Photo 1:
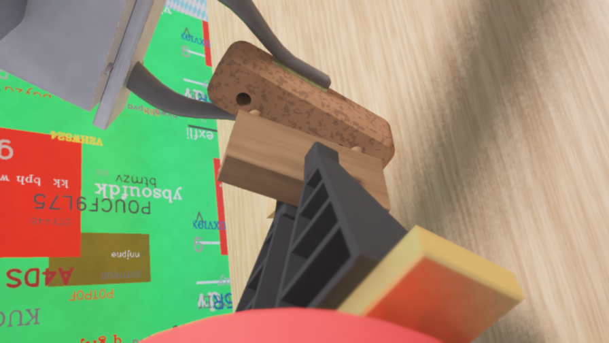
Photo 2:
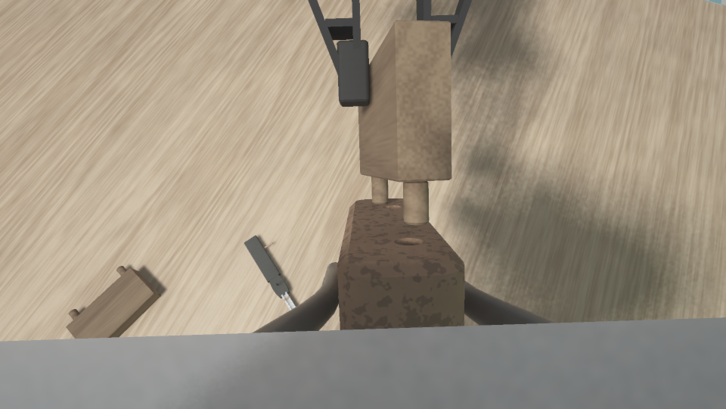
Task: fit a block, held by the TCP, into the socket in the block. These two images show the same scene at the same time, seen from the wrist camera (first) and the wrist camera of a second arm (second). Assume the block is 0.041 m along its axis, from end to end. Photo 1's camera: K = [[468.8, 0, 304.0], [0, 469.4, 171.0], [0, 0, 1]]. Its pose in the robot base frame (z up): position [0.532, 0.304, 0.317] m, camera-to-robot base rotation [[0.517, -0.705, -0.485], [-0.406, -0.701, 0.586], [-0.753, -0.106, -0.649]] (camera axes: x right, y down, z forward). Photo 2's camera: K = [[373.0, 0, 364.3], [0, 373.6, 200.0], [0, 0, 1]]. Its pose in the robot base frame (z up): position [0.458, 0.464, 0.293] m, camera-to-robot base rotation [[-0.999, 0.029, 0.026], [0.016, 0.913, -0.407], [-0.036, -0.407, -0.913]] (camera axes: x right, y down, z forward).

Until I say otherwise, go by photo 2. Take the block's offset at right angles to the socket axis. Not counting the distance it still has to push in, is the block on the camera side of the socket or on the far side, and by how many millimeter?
On the far side, 6.7 mm.

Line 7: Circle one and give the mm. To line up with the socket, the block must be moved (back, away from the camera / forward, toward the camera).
Forward, toward the camera, 6.7 mm

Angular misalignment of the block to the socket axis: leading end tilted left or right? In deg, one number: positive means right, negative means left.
0

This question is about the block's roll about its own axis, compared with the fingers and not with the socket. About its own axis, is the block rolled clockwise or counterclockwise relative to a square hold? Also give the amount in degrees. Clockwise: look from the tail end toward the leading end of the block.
counterclockwise, 8 deg

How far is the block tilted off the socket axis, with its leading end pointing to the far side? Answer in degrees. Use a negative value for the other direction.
-3

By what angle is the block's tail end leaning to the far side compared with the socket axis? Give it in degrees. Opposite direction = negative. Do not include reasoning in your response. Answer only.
+3

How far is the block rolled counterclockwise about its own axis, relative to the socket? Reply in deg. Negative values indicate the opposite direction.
+8

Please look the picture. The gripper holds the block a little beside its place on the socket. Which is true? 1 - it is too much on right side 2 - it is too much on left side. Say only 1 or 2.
2

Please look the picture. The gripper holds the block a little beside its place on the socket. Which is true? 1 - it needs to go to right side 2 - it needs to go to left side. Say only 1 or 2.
1

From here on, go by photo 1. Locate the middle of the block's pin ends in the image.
(307, 134)

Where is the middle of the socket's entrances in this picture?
(292, 125)

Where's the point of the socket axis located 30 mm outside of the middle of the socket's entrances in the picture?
(284, 164)

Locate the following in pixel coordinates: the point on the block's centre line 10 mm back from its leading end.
(306, 146)

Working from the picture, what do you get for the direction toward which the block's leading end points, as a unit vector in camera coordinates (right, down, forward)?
[0.02, -0.56, 0.83]

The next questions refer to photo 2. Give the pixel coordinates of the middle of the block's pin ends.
(394, 211)

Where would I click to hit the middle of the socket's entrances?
(398, 220)

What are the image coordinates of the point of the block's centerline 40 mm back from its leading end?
(391, 64)

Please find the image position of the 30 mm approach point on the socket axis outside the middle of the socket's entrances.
(396, 103)

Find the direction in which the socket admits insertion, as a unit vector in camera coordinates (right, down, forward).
[0.03, 0.99, 0.15]

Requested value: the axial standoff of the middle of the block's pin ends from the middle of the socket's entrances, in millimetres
1.2 mm

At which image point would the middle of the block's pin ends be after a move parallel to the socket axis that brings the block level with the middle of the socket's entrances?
(394, 215)

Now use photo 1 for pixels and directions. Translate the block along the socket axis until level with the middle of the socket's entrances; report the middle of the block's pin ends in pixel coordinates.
(307, 132)

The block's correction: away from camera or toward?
Toward the camera.

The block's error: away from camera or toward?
Away from the camera.
